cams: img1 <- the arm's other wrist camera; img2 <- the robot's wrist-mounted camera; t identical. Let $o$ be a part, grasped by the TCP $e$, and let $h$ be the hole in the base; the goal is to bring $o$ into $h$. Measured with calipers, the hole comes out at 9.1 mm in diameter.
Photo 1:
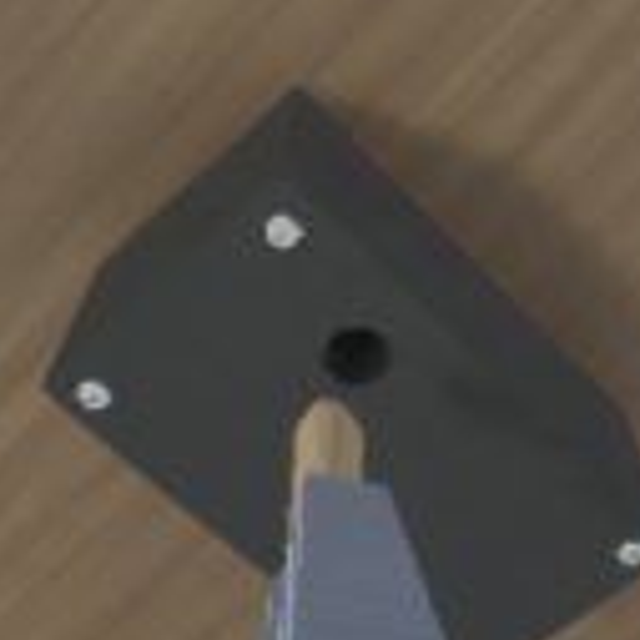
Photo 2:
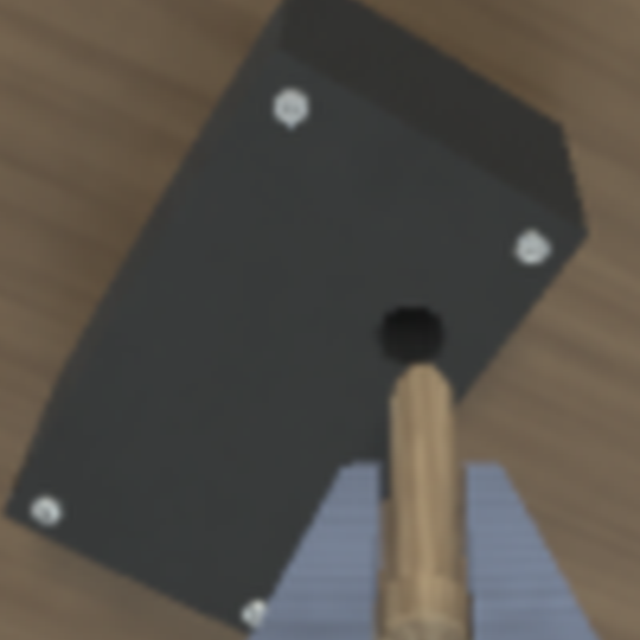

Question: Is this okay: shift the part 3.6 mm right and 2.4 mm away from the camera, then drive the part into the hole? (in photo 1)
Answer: Yes. It's already straight, so go ahead.
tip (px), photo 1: [328, 415]
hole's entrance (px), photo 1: [358, 358]
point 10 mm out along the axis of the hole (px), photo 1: [359, 397]
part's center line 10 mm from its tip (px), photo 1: [327, 463]
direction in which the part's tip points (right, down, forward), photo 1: [-0.04, -0.24, 0.97]
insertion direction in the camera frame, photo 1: [-0.04, -0.24, 0.97]
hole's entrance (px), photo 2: [410, 337]
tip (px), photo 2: [422, 379]
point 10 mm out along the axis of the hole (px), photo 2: [410, 375]
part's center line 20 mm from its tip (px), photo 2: [422, 472]
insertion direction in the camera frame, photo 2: [-0.02, -0.55, 0.83]
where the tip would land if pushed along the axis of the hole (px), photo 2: [422, 310]
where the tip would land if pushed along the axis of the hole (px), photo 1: [330, 342]
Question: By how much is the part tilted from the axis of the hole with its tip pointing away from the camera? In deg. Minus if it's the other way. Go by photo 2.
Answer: 0
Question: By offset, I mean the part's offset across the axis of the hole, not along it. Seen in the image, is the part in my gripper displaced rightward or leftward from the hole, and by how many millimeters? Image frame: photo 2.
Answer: Rightward, 1.5 mm
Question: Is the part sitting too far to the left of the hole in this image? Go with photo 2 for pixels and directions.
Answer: No
